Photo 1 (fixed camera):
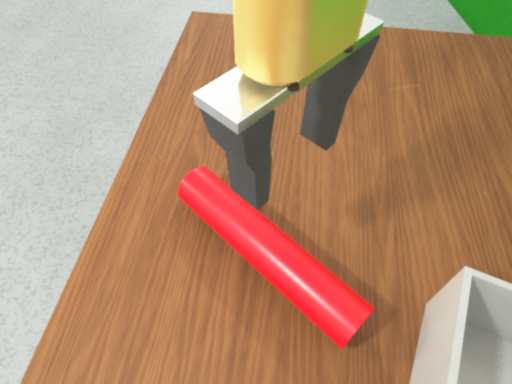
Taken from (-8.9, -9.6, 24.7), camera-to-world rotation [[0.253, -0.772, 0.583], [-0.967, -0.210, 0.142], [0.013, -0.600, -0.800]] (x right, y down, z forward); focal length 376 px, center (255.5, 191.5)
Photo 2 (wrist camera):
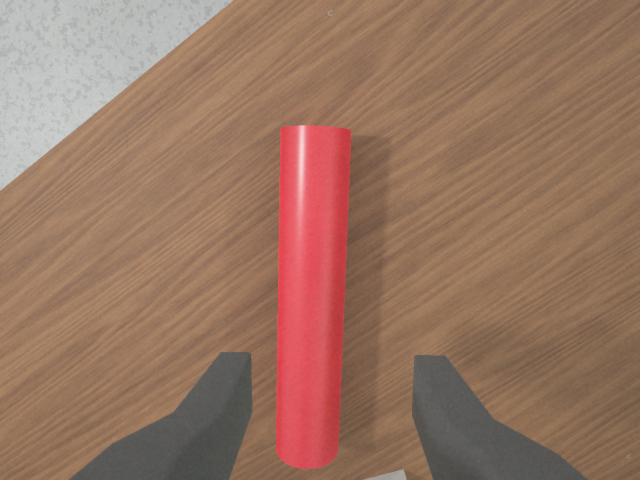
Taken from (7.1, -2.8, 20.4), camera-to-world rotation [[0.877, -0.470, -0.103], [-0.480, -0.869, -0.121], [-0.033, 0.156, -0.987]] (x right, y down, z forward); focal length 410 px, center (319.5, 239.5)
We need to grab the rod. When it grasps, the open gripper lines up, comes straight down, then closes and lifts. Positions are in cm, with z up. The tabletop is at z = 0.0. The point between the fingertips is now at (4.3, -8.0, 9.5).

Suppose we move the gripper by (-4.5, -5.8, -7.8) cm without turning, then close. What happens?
It's held firmly, and lifts cleanly.
